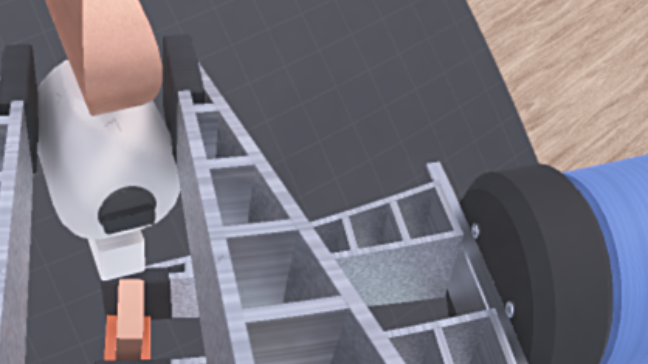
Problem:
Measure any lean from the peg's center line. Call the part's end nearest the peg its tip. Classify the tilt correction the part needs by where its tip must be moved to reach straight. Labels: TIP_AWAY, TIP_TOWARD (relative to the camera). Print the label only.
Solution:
TIP_TOWARD

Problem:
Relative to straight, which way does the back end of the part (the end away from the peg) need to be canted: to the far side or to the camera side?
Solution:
Far side

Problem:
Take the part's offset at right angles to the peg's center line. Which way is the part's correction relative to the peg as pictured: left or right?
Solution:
Right

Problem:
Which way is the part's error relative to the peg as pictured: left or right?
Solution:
Left

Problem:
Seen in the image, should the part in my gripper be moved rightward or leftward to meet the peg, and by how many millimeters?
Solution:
Rightward, 6.7 mm

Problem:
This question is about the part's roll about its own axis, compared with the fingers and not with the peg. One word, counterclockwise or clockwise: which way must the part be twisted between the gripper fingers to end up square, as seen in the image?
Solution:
clockwise

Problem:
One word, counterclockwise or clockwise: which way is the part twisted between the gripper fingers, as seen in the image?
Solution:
counterclockwise

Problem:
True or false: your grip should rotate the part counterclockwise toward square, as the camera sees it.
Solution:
False

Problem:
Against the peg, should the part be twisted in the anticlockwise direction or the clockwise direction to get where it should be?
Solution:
clockwise

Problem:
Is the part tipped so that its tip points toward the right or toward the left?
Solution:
Its tip points toward the right.
